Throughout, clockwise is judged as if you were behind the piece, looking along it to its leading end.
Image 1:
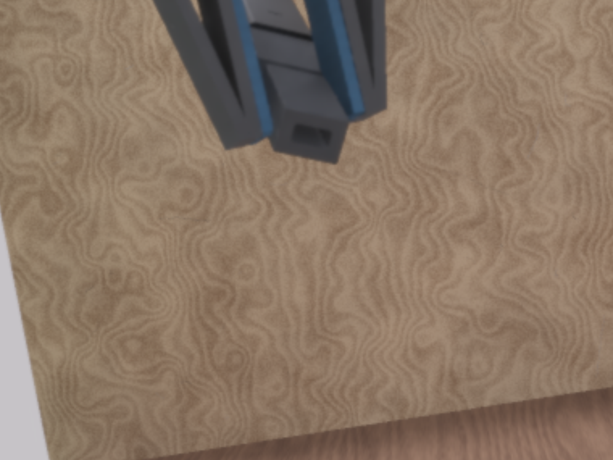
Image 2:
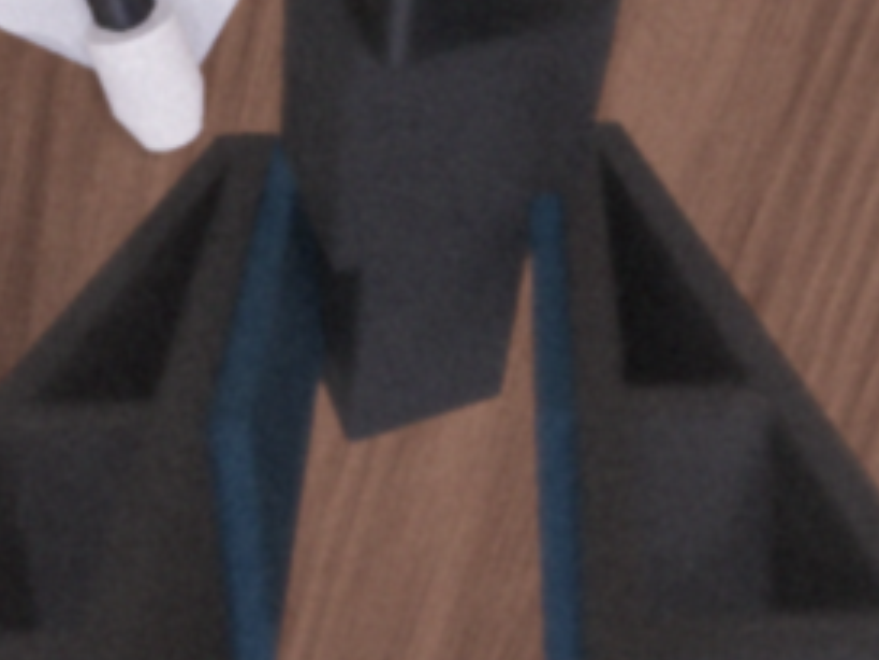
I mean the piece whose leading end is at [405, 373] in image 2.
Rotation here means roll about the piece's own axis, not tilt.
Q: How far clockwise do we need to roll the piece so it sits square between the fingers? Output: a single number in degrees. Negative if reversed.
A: 22

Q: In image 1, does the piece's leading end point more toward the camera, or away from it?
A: Toward

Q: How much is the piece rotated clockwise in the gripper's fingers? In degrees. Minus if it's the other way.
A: -22

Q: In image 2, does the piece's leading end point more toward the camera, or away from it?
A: Away
